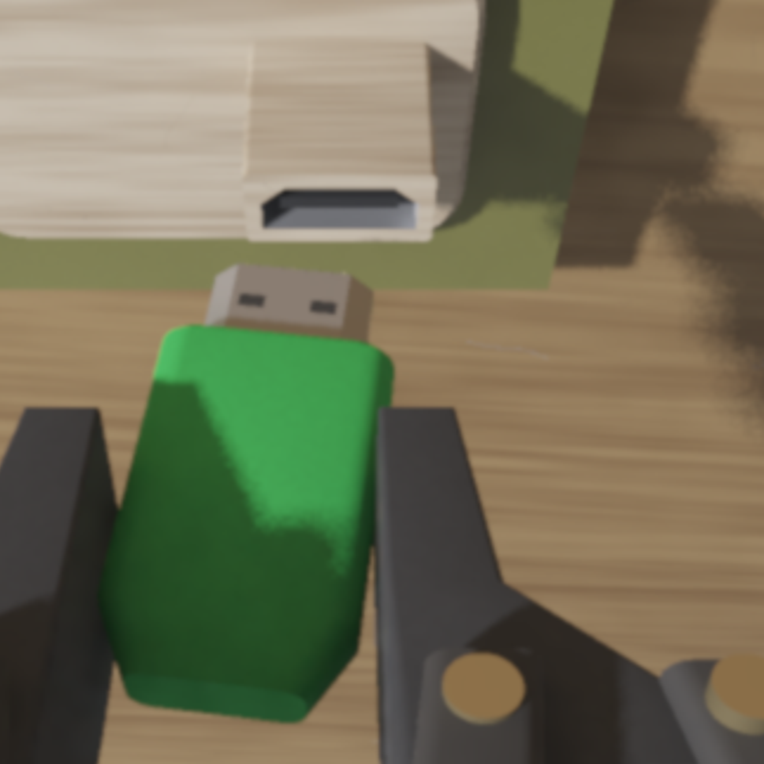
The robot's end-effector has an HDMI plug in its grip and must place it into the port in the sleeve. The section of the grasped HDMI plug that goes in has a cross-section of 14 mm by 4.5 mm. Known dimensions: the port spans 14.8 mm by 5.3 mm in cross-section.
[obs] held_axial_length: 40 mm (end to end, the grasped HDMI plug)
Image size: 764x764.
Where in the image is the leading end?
[295, 285]
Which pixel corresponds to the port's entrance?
[339, 209]
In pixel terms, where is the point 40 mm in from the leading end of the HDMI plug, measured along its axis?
[214, 698]
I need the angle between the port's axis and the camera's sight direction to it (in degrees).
44.0 degrees
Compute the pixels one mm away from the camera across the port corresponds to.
8.0
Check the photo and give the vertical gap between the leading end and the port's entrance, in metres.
0.011 m
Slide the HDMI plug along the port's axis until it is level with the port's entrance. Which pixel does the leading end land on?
[297, 196]
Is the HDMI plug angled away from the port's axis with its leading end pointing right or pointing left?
right
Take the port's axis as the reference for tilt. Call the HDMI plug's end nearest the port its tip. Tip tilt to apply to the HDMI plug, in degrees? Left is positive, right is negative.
+7.4°
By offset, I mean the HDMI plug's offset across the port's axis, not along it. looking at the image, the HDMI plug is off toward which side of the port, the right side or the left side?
the left side
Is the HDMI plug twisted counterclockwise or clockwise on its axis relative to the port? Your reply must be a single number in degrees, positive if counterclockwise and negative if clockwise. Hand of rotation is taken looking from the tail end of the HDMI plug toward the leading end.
0.0
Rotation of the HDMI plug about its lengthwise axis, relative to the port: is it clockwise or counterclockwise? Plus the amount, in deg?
0.0 degrees
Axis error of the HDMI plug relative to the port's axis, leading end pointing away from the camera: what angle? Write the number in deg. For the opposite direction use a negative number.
0.4
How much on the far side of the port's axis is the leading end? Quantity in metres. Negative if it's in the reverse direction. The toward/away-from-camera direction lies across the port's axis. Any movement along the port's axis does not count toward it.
-0.002
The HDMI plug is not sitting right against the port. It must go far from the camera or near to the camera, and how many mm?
Far from the camera, by 2 mm.
